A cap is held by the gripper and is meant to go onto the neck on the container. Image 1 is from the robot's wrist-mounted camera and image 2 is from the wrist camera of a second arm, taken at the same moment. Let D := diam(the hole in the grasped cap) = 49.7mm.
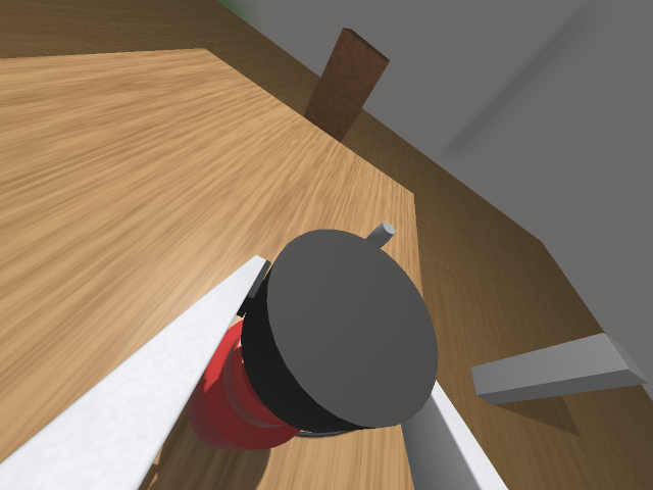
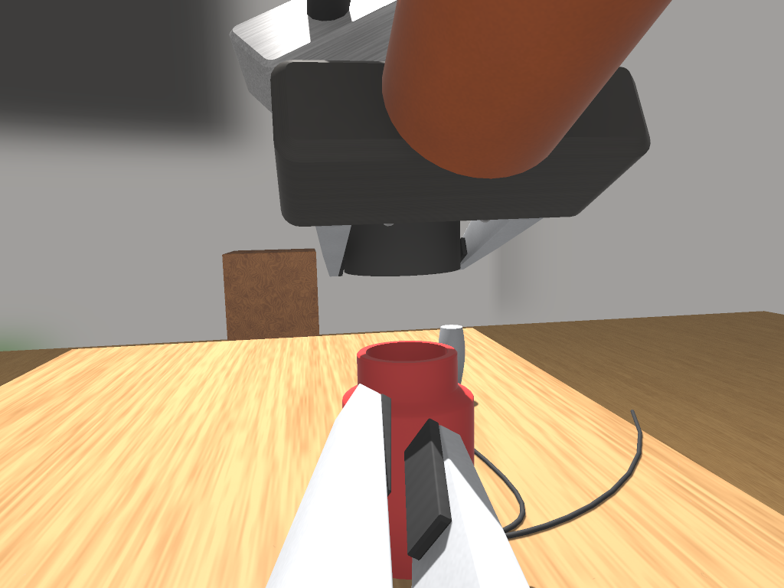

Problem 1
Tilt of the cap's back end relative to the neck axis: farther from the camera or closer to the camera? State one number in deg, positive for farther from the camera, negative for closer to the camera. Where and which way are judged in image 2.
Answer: -1
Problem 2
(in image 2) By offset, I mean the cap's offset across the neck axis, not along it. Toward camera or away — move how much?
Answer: 2.0 mm away from the camera.
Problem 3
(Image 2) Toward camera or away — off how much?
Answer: 2.0 mm toward the camera.
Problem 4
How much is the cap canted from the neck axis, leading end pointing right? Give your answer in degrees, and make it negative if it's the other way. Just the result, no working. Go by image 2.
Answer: +1
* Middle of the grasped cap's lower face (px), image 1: [319, 335]
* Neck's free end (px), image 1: [285, 360]
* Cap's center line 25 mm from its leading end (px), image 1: [359, 307]
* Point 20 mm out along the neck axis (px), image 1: [303, 348]
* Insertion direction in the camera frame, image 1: [-0.48, 0.58, 0.66]
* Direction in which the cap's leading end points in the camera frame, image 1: [-0.47, 0.57, 0.67]
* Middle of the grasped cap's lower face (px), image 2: [402, 269]
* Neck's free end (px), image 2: [406, 350]
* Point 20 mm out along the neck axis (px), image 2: [406, 309]
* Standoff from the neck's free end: 38.9 mm
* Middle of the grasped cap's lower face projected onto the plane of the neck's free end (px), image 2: [403, 351]
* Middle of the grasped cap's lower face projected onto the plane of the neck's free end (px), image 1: [280, 362]
